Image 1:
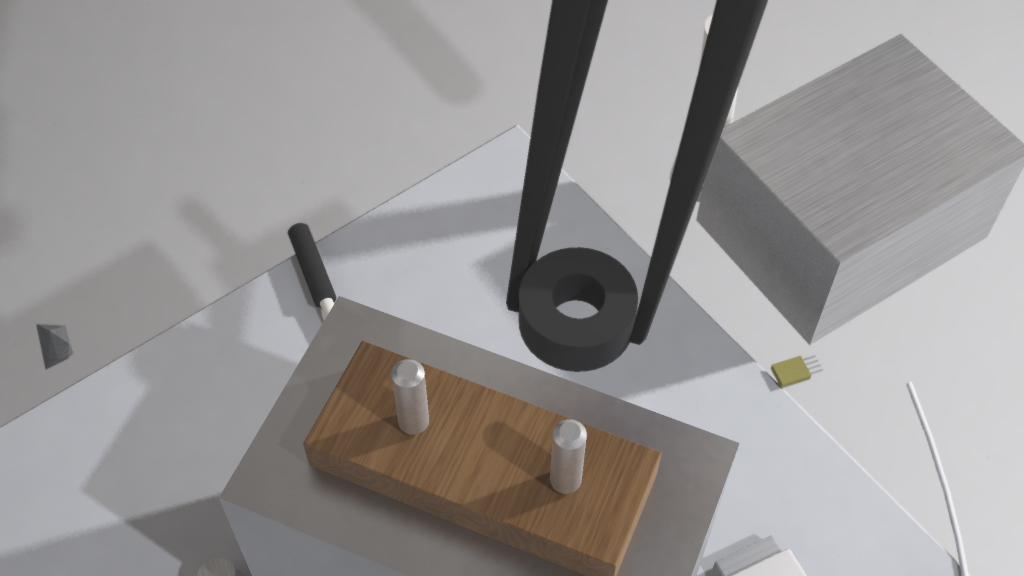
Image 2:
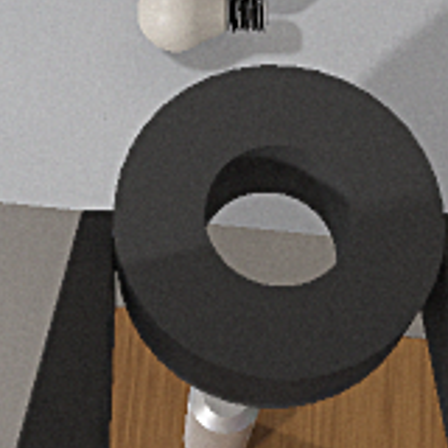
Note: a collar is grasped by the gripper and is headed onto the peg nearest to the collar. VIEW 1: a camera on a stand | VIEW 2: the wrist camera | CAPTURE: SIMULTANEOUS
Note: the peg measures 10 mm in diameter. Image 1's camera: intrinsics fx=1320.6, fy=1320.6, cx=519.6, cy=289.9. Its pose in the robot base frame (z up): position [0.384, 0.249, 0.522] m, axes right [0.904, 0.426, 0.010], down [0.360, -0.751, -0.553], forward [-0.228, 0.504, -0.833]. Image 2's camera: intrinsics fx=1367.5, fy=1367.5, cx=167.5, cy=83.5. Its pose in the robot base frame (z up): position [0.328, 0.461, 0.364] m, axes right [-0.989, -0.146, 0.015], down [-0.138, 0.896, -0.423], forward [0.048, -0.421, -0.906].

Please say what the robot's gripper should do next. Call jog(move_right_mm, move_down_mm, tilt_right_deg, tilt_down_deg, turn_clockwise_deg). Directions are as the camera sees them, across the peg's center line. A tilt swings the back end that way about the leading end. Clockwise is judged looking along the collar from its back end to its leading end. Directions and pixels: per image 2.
jog(-0.9, 0.3, 0, 0, 0)

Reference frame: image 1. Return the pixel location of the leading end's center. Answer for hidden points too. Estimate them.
(576, 322)

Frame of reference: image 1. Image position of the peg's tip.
(570, 431)

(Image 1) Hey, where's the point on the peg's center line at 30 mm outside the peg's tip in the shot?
(574, 380)

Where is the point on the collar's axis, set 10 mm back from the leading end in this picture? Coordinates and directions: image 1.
(578, 301)

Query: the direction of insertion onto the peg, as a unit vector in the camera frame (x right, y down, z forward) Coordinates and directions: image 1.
[-0.01, 0.55, 0.83]

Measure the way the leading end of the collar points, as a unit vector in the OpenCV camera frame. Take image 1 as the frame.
[-0.01, 0.55, 0.83]

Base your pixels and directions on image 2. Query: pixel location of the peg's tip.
(226, 394)

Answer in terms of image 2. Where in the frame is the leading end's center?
(267, 256)

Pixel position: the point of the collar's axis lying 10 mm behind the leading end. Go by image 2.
(276, 222)

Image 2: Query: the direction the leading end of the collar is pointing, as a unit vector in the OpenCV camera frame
[-0.01, 0.42, 0.91]

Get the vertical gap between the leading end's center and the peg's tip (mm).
60.3 mm

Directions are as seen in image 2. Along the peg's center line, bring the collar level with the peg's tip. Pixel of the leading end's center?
(232, 392)

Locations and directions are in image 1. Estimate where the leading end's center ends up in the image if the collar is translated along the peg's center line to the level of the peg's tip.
(567, 431)

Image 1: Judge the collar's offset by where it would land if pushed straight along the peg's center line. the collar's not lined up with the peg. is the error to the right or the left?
to the left
